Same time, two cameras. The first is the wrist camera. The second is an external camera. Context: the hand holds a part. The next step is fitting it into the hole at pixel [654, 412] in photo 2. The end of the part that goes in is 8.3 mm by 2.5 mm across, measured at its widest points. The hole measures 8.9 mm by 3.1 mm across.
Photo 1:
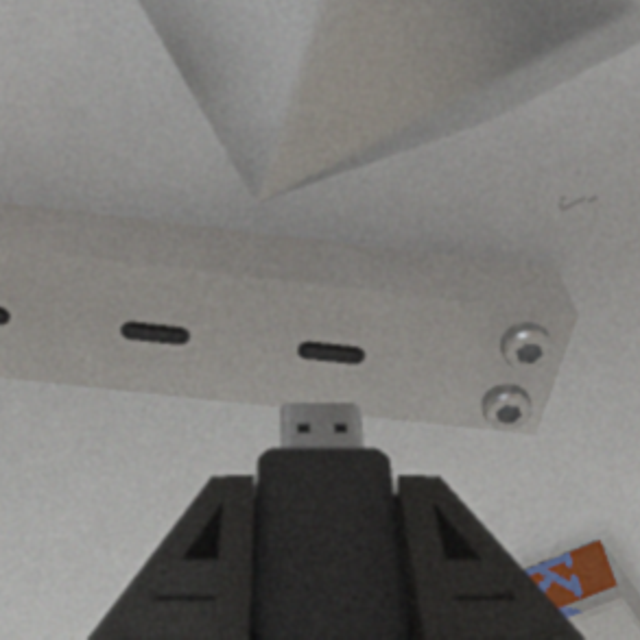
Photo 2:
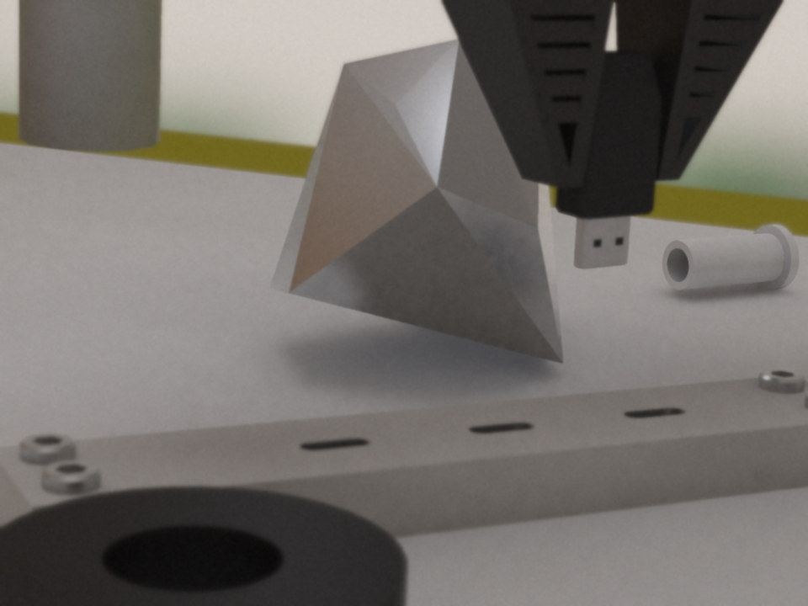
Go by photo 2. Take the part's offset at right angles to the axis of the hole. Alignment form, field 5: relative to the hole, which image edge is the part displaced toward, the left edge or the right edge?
Left edge
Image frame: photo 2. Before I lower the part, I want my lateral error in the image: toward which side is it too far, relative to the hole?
The left.
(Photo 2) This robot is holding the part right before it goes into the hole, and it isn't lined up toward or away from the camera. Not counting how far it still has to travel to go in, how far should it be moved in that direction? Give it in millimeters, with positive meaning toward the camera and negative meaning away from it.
+6.1 mm
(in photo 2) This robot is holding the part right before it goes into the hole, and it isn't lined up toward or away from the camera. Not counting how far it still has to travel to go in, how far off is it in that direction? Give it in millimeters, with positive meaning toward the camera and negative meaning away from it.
-6.1 mm
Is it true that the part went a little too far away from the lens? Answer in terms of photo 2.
Yes
